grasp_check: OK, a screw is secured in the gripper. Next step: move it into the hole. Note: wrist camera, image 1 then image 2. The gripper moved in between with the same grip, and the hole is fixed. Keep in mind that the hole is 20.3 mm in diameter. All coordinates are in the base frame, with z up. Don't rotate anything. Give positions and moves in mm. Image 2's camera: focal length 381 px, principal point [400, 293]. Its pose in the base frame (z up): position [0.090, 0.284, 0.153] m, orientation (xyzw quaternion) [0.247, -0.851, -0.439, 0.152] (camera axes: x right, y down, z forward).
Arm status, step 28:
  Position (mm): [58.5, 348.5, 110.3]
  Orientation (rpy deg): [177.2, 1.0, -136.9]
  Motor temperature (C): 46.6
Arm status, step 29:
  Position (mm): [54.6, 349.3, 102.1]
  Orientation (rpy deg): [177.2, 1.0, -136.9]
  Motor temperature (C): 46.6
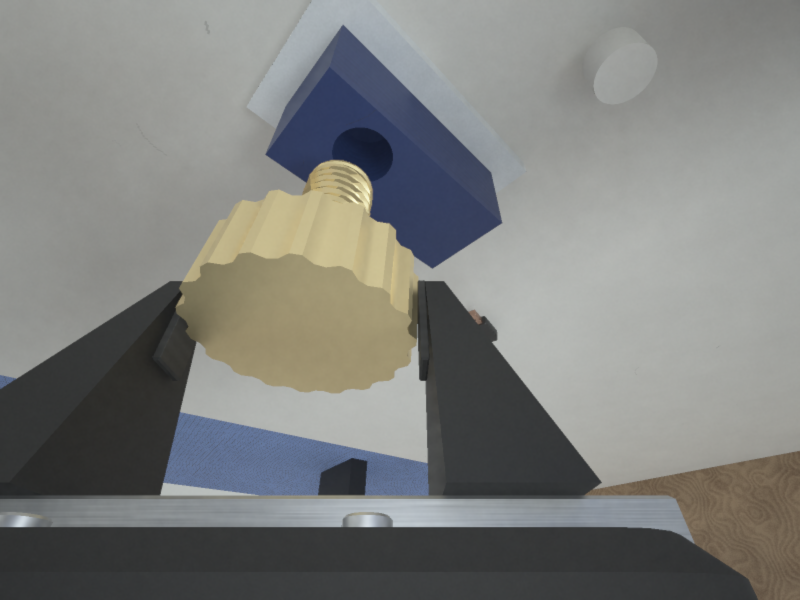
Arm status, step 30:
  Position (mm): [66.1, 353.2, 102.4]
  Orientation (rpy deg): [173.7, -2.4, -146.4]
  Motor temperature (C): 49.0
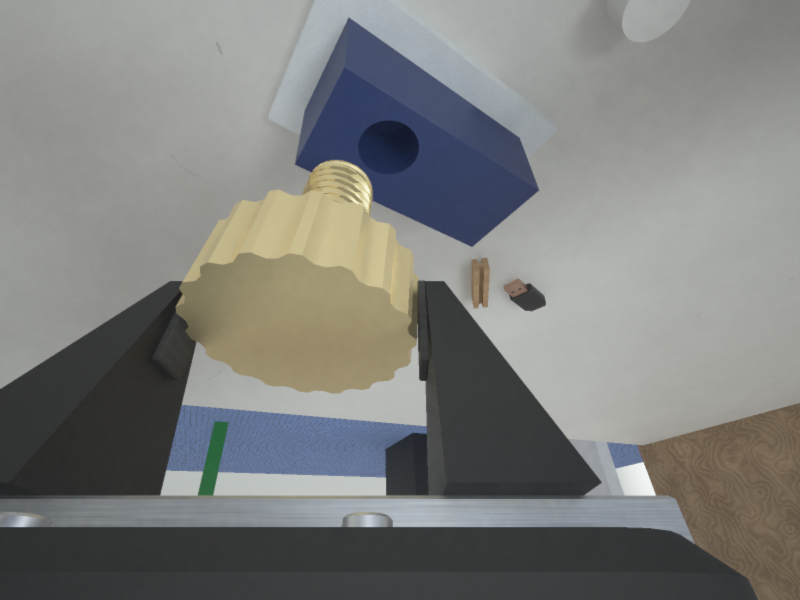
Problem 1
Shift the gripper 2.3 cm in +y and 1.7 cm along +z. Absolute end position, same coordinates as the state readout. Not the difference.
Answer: [66.1, 376.2, 119.4]

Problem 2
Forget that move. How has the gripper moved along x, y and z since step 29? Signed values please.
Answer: [11.5, 3.9, 0.3]
